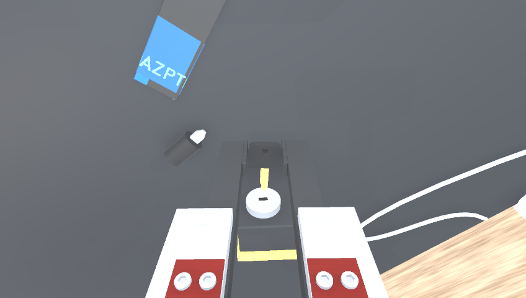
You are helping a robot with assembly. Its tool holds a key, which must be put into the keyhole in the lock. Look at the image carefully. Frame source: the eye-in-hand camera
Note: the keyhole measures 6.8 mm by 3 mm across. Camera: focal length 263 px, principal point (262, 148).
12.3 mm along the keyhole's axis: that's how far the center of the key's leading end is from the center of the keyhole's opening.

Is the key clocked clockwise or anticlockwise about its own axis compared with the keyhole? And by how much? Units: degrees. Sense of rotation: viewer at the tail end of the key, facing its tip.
Hard to tell from this view: somewhere between 27° clockwise and 12° anticlockwise. I'd look again from closer, or from another side.
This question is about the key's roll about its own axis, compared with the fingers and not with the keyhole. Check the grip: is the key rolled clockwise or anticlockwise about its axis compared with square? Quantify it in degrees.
Unclear from this view: probably between 31° clockwise and 8° anticlockwise. A closer look or another angle would help.
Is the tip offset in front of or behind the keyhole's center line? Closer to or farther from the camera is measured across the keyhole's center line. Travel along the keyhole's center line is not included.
In front
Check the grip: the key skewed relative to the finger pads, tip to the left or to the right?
Left
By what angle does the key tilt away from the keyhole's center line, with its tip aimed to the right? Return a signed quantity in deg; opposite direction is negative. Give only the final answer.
-2
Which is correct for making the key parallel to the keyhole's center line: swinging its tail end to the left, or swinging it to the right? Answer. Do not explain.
Left
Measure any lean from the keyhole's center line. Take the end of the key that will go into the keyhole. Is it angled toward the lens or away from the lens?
Away from the lens
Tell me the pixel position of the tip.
(263, 188)
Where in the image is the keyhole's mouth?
(263, 199)
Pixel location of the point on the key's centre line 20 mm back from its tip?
(263, 170)
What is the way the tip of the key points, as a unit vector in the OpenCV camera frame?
[-0.03, 0.70, 0.71]
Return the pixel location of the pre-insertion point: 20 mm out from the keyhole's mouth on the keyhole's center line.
(262, 178)
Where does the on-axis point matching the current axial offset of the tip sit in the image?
(263, 186)
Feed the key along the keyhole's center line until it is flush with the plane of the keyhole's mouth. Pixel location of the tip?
(263, 200)
